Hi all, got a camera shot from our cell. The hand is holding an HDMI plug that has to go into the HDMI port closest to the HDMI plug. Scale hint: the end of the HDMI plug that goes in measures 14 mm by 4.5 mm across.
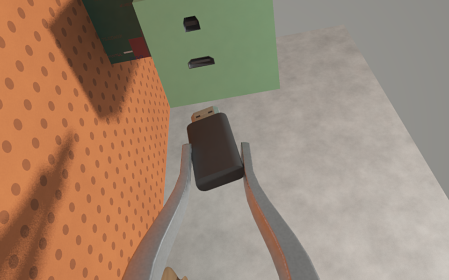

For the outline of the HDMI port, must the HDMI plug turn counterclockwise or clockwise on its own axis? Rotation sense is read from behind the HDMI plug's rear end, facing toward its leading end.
Clockwise
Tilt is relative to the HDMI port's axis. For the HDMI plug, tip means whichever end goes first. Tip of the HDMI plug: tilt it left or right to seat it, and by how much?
Right by 9°
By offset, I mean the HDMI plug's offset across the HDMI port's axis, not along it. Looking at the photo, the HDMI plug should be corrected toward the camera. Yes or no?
Yes
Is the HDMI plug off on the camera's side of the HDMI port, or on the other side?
the other side
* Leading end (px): x=204, y=112
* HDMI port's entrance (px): x=201, y=62
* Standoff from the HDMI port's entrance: 42.2 mm
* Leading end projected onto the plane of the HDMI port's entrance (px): x=205, y=69
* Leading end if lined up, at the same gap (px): x=199, y=104
